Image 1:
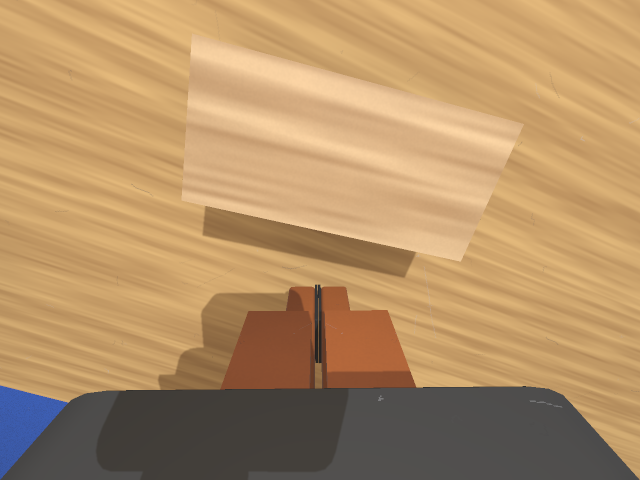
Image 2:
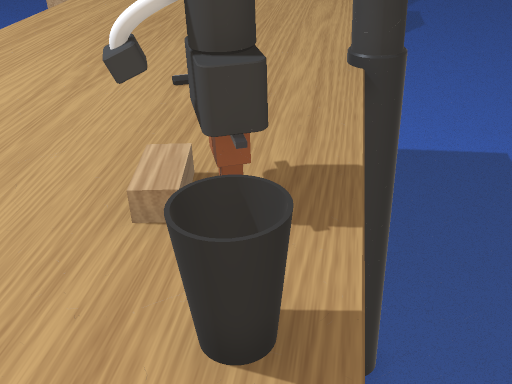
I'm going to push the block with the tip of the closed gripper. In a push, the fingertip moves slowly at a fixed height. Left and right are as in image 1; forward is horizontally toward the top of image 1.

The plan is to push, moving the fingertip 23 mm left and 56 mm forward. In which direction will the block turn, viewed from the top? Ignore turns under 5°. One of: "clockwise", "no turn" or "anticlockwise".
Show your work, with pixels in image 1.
The push goes from [318, 304] to [252, 169].
In image 1, it goes mostly up.
The center of mass is at [341, 157].
The push's line passes left of the center of mass.
Pushing up, left of the center of mass, turns it clockwise.
Answer: clockwise

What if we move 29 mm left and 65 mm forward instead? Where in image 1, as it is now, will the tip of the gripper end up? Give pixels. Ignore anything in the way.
[233, 144]

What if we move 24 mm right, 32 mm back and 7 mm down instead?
[368, 350]

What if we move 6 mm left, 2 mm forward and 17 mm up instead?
[302, 326]

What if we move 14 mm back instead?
[318, 331]

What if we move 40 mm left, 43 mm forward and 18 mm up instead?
[189, 222]

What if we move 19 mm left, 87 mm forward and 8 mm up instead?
[251, 64]
